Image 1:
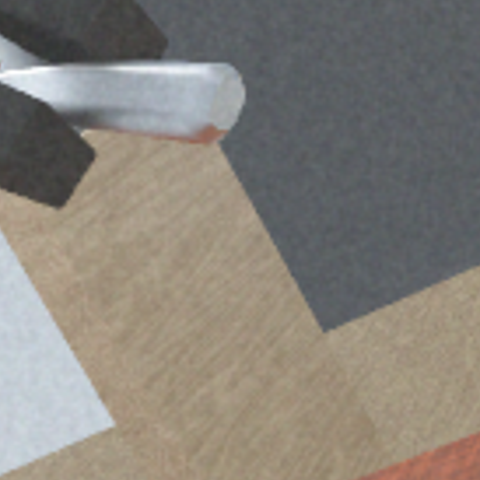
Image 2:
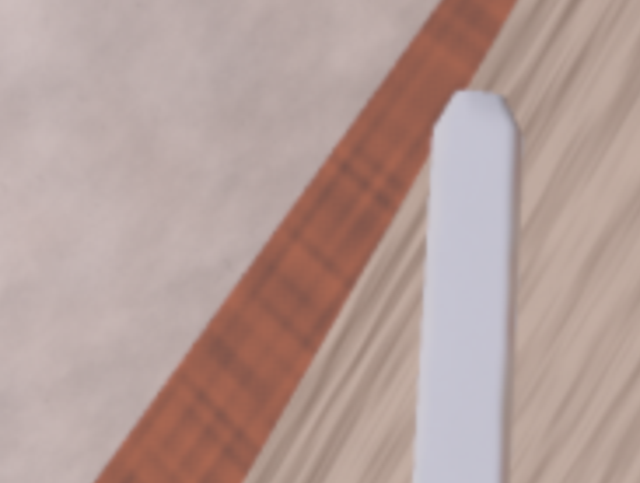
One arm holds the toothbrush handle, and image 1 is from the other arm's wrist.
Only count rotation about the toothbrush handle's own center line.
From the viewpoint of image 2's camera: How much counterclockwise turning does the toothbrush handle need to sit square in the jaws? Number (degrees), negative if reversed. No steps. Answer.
13

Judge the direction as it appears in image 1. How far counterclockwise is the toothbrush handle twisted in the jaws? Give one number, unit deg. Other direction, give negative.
13

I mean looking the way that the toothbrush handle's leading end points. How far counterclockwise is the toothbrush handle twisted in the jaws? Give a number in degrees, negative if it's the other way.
-13

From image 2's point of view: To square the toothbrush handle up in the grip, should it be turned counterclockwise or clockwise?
counterclockwise
